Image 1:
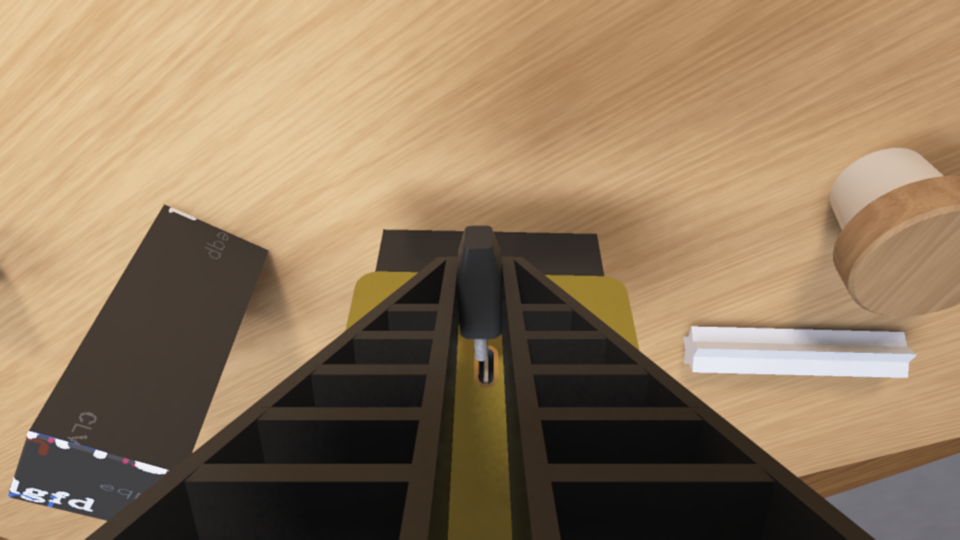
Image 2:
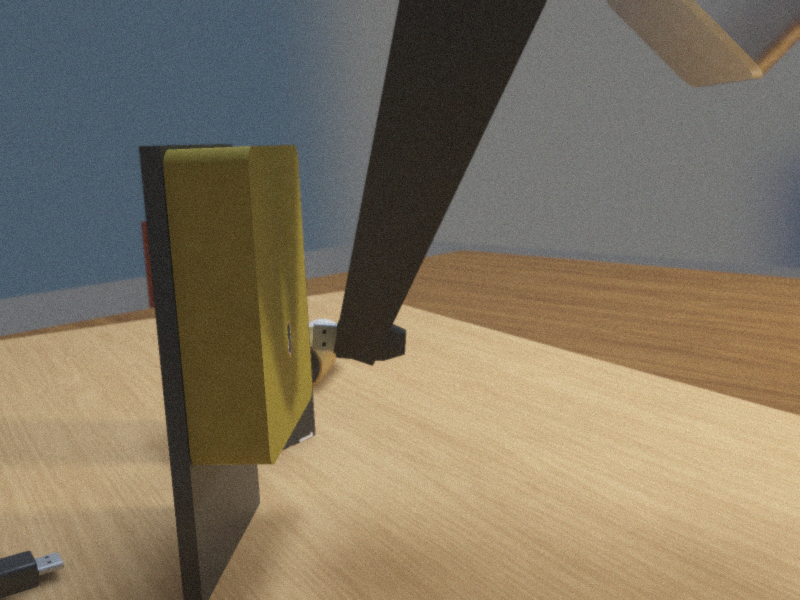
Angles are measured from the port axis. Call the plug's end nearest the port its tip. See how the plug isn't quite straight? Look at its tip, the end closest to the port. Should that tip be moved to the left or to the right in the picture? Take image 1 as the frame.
Left
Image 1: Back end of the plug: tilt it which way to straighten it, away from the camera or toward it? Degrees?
Toward the camera, 6°
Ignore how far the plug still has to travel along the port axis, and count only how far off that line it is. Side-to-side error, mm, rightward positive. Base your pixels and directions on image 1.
-1 mm
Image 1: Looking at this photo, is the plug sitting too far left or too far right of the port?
It's sitting too far left.
